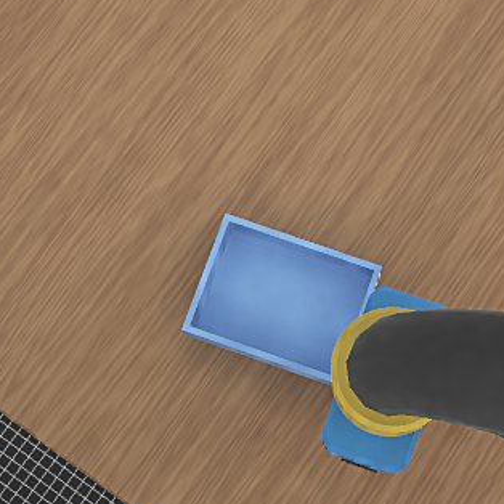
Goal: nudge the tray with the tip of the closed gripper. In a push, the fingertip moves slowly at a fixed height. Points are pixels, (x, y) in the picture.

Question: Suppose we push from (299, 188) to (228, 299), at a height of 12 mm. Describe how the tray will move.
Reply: It slides, and turns counterclockwise by about 45° (seen from above).
